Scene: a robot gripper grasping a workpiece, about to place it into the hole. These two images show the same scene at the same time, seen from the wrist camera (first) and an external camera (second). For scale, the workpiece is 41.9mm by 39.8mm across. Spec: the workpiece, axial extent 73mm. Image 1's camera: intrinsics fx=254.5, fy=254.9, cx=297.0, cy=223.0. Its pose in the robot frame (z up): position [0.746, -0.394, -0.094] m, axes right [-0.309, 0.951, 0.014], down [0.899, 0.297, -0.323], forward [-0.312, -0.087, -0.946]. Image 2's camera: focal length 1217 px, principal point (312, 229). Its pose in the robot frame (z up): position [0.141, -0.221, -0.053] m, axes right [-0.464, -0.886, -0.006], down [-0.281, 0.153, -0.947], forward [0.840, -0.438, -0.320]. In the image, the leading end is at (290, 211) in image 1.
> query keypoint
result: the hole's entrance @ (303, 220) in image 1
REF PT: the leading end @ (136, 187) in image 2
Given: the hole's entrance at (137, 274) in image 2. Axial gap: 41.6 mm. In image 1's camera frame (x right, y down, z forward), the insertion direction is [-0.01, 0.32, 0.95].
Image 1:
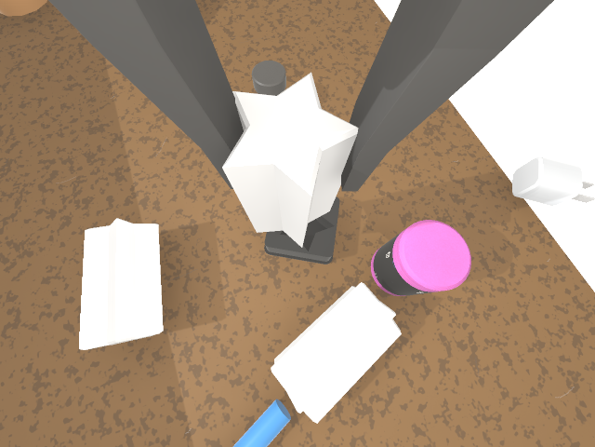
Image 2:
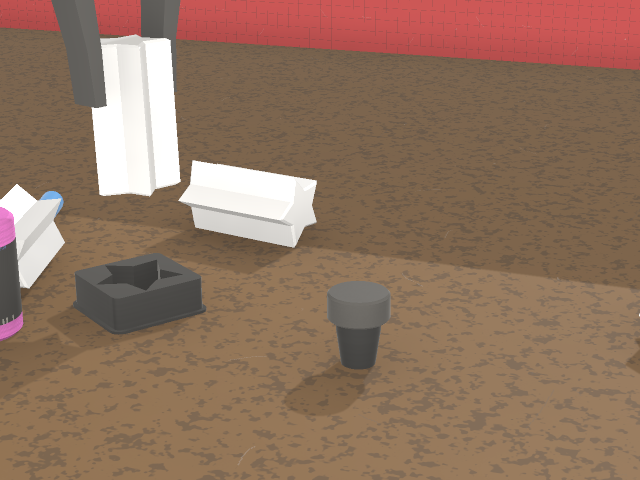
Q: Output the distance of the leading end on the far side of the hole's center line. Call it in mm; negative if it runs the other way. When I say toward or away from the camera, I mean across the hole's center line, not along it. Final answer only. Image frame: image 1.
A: -9
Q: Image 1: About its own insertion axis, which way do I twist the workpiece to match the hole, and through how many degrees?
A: Clockwise, through 9.1 degrees.
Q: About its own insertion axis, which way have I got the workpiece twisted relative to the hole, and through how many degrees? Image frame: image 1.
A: Counterclockwise, through 9.1 degrees.
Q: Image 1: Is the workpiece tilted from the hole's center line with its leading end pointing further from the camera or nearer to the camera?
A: Further
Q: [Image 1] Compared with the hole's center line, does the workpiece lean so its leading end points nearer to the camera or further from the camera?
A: Further
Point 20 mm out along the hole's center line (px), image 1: (304, 210)
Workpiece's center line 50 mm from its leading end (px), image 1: (289, 166)
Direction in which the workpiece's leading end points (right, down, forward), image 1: [-0.02, 0.29, 0.96]
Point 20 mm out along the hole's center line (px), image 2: (135, 236)
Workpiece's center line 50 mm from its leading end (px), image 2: (128, 88)
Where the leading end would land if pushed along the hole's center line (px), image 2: (140, 265)
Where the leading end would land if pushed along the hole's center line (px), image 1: (290, 232)
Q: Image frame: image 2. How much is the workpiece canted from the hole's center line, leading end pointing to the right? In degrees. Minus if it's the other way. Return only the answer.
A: 1.6
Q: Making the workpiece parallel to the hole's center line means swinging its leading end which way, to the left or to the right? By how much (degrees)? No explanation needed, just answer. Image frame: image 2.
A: Left, 1.6°
